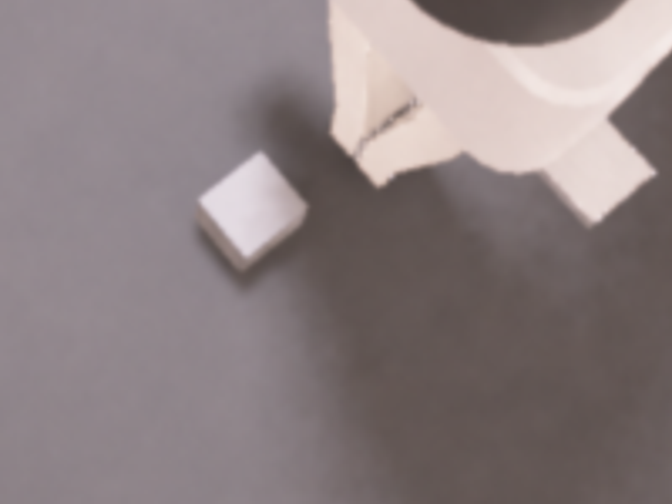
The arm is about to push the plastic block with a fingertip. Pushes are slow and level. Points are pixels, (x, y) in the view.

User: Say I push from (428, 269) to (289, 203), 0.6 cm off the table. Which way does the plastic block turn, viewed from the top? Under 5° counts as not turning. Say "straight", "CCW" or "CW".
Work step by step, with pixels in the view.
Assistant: In the view, it goes mostly left.
The center of mass is at (250, 212). Projected to the push's height, it's at (248, 216).
The push's line passes above the center of mass.
Pushing left, above the center of mass, turns it counterclockwise.
Answer: CCW
